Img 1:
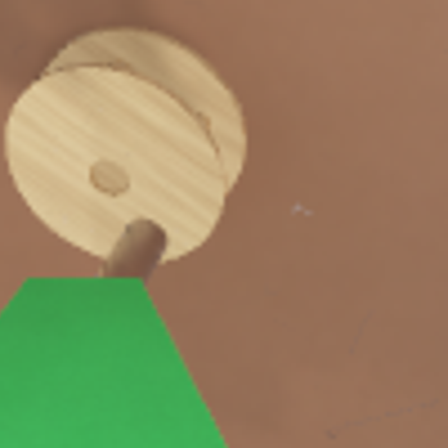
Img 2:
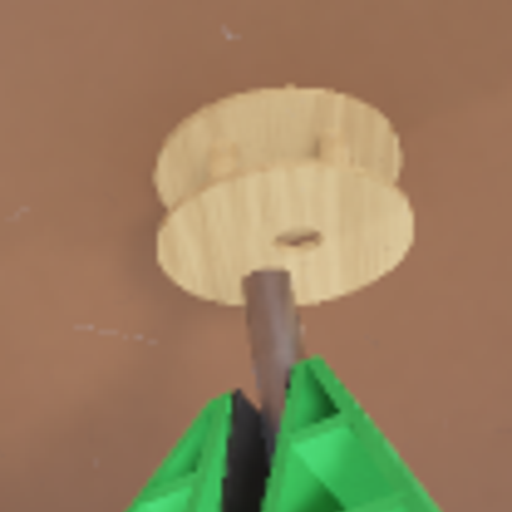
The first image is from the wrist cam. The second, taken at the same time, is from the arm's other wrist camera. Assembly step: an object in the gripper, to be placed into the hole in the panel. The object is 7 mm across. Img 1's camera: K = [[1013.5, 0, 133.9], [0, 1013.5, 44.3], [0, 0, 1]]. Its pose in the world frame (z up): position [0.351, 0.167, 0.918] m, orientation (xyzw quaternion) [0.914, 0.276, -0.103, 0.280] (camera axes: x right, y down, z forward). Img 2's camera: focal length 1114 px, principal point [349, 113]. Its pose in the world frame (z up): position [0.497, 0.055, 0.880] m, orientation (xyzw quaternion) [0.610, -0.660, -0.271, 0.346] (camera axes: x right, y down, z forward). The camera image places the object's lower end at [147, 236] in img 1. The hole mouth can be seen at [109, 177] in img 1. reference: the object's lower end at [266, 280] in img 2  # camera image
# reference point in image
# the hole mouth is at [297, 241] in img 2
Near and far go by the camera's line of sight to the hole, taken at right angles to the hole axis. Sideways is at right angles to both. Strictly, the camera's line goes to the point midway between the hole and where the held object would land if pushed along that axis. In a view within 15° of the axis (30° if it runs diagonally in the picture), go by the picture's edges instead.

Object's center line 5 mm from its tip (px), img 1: [134, 257]
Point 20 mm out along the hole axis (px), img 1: [60, 252]
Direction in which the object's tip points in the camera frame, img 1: [0.39, -0.49, 0.78]
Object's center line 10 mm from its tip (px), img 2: [277, 347]
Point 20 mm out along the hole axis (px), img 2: [311, 363]
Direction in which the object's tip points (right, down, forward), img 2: [-0.20, -0.78, 0.59]
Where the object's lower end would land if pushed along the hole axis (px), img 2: [259, 209]
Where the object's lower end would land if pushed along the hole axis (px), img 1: [171, 192]
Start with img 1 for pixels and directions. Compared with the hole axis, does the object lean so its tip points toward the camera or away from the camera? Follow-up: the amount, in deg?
4.1 degrees toward
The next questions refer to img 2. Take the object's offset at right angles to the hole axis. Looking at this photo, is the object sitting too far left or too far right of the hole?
It's sitting too far left.
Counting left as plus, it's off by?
5 mm
